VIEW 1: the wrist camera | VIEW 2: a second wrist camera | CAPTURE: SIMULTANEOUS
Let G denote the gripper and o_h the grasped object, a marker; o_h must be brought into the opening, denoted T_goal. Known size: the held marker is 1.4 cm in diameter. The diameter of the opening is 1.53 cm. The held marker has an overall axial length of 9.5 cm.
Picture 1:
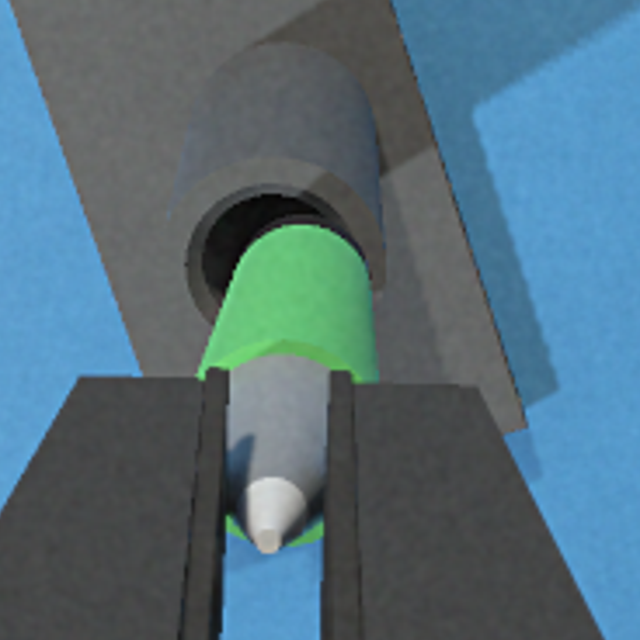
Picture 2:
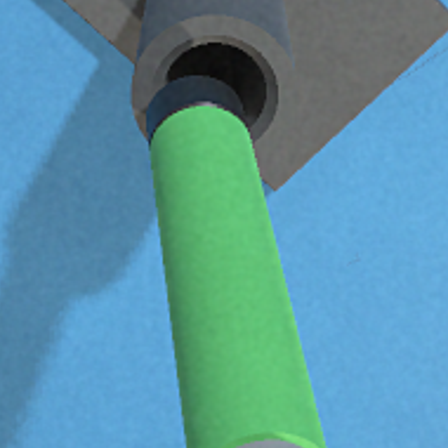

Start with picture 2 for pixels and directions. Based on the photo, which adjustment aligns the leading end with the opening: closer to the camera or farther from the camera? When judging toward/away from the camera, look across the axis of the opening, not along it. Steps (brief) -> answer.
Picture 2: leading end at (194, 115), opening at (215, 95)
Picture 1: leading end at (303, 280), opening at (272, 267)
Let g be the gap along the axis, d the offset away from picture 2's camera, and s the offset to the right in picture 2
s ≈ -2.9 mm
In picture 2 it looks 2.8 mm out along the axis: 0.33 g + 0.94 d + 0.02 s = 2.8
In picture 1 it looks 1.2 mm out along the axis: 0.35 g - 0.85 d - 0.4 s = 1.2
Solving: g = 4.0 mm, d = 1.6 mm
Answer: closer
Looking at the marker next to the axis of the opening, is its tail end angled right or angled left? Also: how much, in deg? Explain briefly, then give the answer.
Leading end at (194, 115)
50 mm back along its center line: (235, 340)
If it were straight, that would be at (187, 274)
The difference has a component of 50.3 px right
At about 9.05 px/mm, that's 50.3 / 9.05 = 5.6 mm
Its tail end leans asin(5.6 / 50) = 6° that way, so its leading end points left
Answer: right, 6°
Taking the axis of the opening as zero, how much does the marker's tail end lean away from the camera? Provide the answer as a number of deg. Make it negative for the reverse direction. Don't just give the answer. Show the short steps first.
Leading end at (194, 115)
50 mm back along its center line: (235, 340)
If it were straight, that would be at (187, 274)
The difference has a component of 70.3 px farther from the camera
At about 7.97 px/mm, that's 70.3 / 7.97 = 8.8 mm
Its tail end leans asin(8.8 / 50) = 10° that way, so its leading end points closer to the camera
Answer: 10
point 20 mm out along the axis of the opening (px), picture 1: (266, 340)
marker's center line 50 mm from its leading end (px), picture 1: (290, 377)
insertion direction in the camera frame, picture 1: [0.00, -0.16, 0.99]
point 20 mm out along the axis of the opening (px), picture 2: (214, 146)
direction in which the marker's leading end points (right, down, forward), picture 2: [-0.17, -0.54, 0.83]
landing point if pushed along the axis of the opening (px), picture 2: (194, 105)
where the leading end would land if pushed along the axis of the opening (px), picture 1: (303, 267)
